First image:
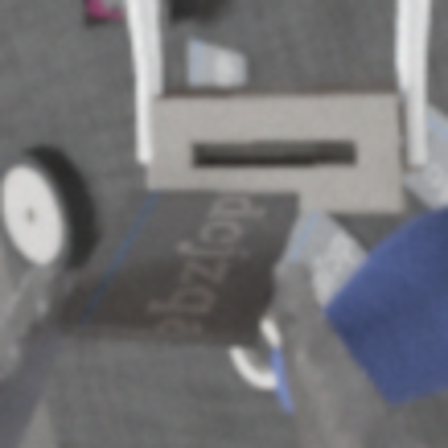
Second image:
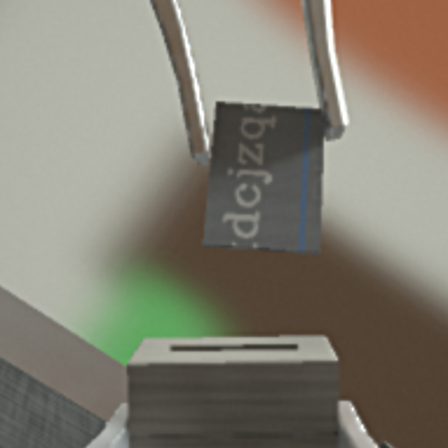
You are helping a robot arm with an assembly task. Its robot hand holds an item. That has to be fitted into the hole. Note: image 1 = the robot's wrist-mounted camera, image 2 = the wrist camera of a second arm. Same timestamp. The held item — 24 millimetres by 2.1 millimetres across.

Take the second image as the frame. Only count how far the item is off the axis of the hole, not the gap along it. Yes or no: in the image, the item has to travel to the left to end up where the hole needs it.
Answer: Yes

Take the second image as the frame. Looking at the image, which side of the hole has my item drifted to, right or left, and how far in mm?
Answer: Right, 6.0 mm

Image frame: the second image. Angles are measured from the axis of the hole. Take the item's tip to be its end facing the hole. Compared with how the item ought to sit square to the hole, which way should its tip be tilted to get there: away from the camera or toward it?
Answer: Away from the camera

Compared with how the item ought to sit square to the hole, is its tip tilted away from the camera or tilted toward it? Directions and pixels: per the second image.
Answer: Toward it

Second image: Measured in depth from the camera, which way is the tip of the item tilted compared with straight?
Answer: Toward the camera

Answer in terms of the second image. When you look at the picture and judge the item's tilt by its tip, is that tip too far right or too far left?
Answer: The tip is too far left.

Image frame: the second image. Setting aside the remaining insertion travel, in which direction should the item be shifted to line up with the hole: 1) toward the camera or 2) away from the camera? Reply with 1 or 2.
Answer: 1

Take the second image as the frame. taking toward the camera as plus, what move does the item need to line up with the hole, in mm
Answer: +2.8 mm
